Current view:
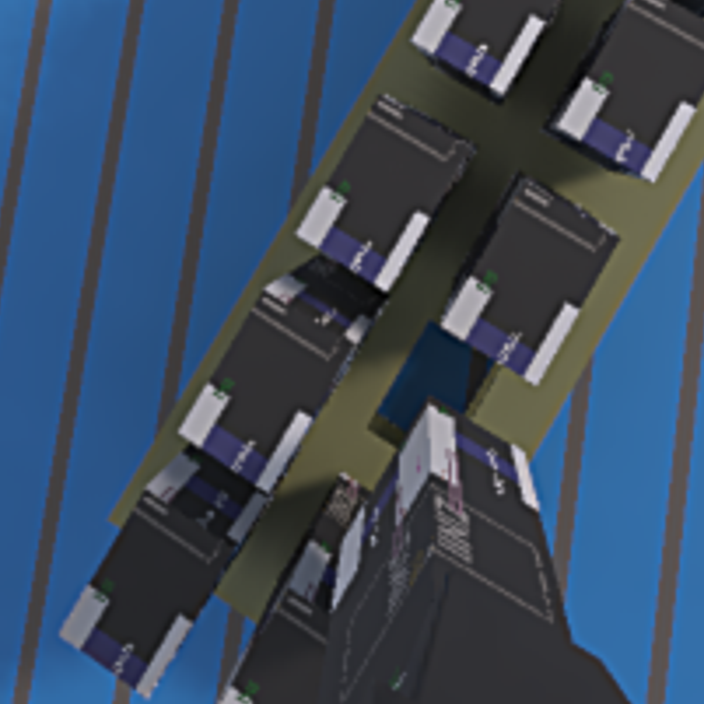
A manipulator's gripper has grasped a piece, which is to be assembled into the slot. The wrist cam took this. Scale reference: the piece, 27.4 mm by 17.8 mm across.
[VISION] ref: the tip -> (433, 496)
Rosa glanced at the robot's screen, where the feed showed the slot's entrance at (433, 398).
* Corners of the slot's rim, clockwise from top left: (429, 318), (503, 365), (437, 479), (364, 431)
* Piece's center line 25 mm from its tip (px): (435, 578)
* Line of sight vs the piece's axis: 24 deg
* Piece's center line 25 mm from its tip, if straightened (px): (422, 561)
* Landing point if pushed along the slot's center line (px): (448, 407)

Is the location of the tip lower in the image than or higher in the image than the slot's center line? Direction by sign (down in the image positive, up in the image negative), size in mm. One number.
1.8

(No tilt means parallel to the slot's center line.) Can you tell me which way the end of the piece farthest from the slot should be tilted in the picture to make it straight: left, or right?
Left

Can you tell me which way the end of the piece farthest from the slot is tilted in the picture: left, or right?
Right
